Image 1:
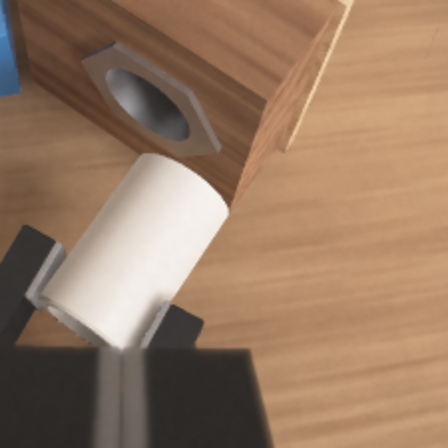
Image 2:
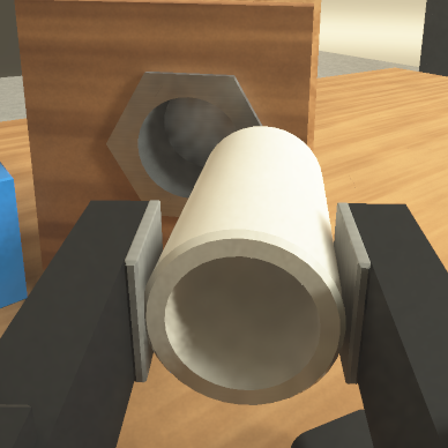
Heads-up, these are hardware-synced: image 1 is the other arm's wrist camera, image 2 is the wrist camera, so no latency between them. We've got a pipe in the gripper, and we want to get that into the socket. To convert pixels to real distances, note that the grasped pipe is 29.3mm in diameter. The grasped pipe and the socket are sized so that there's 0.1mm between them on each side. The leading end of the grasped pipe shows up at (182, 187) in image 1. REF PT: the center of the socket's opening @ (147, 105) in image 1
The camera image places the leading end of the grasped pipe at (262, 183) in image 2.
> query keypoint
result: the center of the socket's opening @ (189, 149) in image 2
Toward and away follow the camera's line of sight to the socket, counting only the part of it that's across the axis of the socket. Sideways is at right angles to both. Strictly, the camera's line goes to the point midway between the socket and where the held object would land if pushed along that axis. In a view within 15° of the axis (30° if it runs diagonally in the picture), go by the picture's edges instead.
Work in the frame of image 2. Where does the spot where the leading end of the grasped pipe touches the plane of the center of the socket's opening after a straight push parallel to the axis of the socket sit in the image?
(267, 163)

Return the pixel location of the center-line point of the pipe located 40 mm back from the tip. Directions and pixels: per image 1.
(100, 305)

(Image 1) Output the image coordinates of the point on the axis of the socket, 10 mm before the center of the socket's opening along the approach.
(126, 131)

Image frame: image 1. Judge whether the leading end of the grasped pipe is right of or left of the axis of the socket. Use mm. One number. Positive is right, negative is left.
22

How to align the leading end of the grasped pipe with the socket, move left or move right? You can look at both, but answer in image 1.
left

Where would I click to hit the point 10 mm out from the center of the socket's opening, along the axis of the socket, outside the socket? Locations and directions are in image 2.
(179, 162)

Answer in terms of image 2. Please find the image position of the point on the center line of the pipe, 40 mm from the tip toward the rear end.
(247, 287)

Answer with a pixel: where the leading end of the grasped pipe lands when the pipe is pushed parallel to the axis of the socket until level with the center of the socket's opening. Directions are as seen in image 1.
(209, 152)

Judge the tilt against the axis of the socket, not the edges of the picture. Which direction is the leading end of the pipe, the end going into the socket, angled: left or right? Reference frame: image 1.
left

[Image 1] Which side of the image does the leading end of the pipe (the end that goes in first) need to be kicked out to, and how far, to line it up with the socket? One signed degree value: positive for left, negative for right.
-2.7°

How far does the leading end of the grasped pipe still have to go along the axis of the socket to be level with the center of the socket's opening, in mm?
13 mm
